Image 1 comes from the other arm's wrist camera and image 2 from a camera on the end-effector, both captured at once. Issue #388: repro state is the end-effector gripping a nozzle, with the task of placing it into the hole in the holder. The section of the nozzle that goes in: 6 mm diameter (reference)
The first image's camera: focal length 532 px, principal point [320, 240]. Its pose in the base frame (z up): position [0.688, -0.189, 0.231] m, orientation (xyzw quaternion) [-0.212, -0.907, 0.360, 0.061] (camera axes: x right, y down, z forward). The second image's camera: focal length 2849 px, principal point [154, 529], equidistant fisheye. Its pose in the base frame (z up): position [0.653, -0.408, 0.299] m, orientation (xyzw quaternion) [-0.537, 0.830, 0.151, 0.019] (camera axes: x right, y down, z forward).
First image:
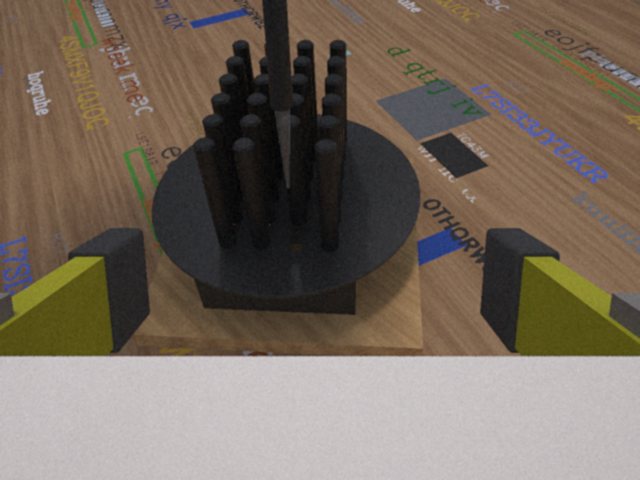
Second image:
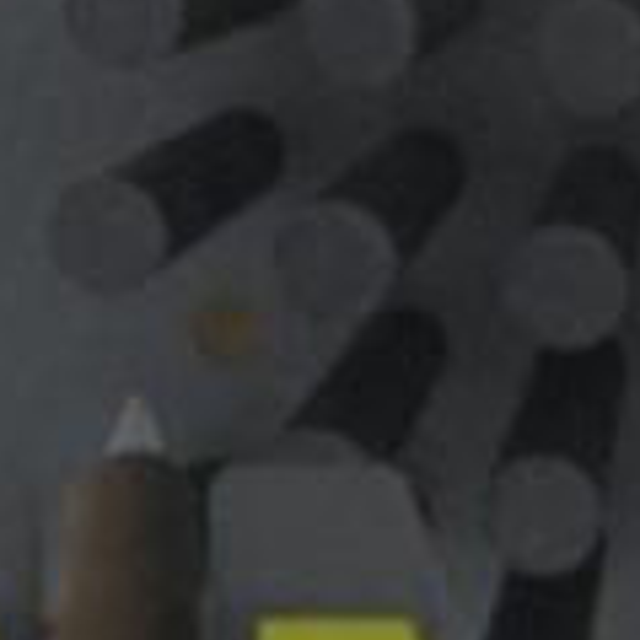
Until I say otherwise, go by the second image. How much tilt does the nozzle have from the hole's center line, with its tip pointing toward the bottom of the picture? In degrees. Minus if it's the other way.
-0.7

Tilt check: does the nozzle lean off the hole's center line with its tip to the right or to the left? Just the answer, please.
left
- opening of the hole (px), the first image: [295, 245]
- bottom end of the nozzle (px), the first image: [288, 187]
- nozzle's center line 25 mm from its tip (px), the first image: [284, 132]
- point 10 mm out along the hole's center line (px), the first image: [294, 231]
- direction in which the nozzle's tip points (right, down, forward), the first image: [0.03, 0.81, 0.59]
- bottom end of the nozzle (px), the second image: [136, 401]
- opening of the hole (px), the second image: [227, 328]
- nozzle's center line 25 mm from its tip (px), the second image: [134, 474]
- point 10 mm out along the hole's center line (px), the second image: [208, 347]
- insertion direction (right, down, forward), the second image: [0.19, -0.23, 0.95]
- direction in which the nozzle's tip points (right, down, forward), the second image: [0.00, -0.25, 0.97]
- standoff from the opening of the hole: 0.038 m
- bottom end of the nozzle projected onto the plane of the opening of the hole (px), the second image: [218, 324]
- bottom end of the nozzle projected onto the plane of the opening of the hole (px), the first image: [294, 247]
